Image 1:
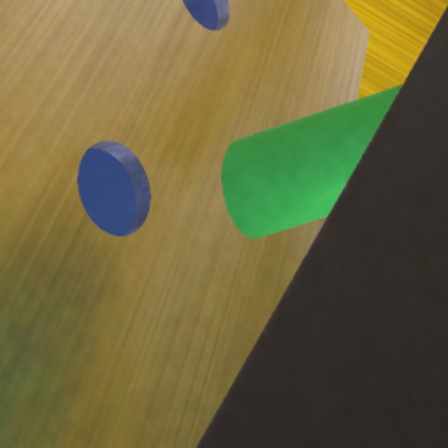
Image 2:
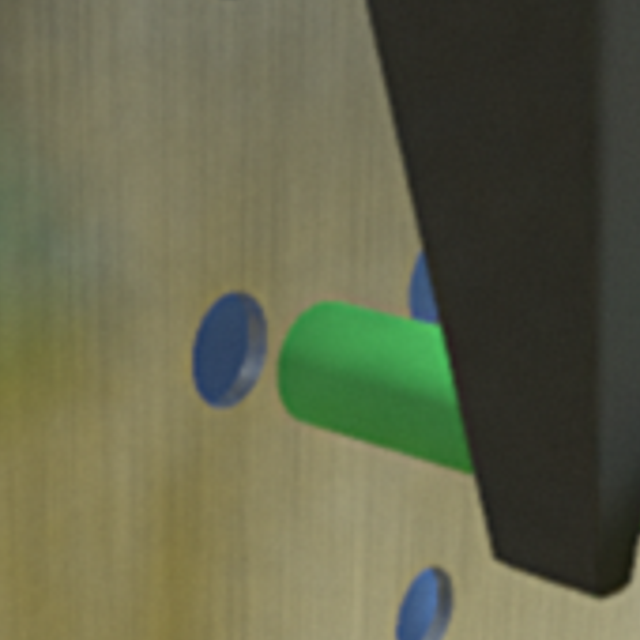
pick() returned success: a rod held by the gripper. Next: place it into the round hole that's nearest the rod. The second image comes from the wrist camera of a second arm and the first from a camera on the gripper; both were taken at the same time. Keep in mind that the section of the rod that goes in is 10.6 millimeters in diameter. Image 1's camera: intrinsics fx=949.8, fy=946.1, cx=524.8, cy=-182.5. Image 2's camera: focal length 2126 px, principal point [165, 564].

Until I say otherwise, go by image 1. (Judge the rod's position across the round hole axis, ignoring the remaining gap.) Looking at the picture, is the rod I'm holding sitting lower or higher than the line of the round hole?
lower
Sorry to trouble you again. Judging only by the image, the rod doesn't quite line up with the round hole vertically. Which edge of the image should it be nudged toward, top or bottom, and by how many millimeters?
Top, 6.5 mm
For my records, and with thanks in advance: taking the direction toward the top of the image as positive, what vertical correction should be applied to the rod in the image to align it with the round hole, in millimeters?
+6.5 mm
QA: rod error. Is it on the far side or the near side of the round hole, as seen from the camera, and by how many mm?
Far side, 0.9 mm
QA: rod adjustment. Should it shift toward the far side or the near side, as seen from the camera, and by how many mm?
Near side, 0.9 mm
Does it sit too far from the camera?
Yes.
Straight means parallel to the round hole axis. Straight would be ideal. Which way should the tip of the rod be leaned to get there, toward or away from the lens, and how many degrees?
Away from the lens, 4°
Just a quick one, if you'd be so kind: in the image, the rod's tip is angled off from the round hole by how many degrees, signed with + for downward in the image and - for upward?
-7°
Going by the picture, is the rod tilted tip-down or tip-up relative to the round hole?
tip-up
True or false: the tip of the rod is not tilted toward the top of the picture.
False
